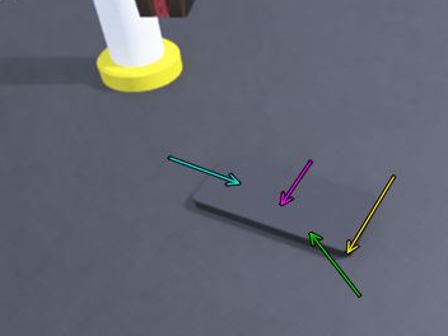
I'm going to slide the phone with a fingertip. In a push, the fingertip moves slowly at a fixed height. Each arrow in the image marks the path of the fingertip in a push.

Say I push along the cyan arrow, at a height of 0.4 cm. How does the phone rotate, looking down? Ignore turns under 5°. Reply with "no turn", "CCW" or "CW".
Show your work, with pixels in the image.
The push goes from [169, 157] to [238, 183].
In the image, it goes mostly right.
The center of mass is at [284, 200].
The push's line passes through the center of mass.
Pushing right, through the center of mass, slides it with almost no turn.
Answer: no turn
